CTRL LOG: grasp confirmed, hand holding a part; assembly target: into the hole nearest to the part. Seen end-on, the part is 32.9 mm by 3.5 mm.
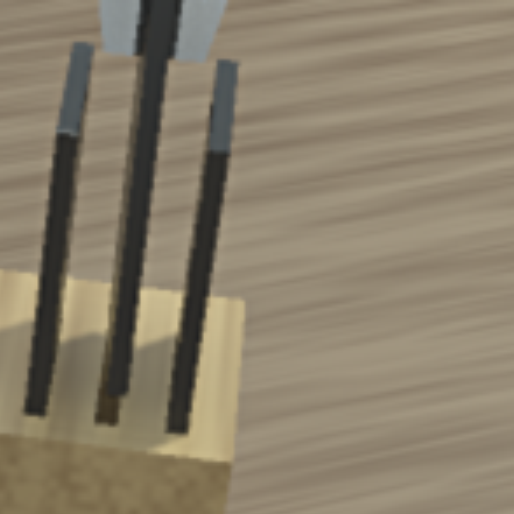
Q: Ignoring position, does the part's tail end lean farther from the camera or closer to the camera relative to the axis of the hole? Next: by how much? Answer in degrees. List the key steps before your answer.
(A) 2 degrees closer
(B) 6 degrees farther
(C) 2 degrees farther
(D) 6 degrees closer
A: If it were straight, the part would be seen about 61° from end-on
It's seen about 67° from end-on
Its tail end leans 67 - 61 = 6° farther from the camera, so its leading end points closer to the camera
Final answer: B
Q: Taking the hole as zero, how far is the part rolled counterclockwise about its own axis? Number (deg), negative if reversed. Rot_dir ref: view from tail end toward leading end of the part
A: +3
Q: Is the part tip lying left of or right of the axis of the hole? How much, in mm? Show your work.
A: Leading end at (117,355), hole at (112,374)
Gap along the axis ≈ 4.1 mm
Pushed straight in, it lands at (114,377)
Its miss has a component of 2.4 px right
Scale that way ≈ 6.14 px/mm
Offset = 2.4 / 6.14 = 0.4 mm
Final answer: 0.4 mm right
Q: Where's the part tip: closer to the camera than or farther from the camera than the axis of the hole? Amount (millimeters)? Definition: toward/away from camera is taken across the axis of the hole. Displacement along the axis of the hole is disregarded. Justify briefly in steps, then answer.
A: Leading end at (117,355), hole at (112,374)
Gap along the axis ≈ 4.1 mm
Pushed straight in, it lands at (114,377)
Its miss has a component of 3.3 px closer to the camera
Scale that way ≈ 3.05 px/mm
Offset = 3.3 / 3.05 = 1.1 mm
Final answer: 1.1 mm closer
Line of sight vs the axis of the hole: 61 degrees
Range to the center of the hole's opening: 53.7 cm
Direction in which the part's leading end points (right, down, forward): [-0.07, 0.85, 0.53]
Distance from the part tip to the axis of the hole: 1.1 mm
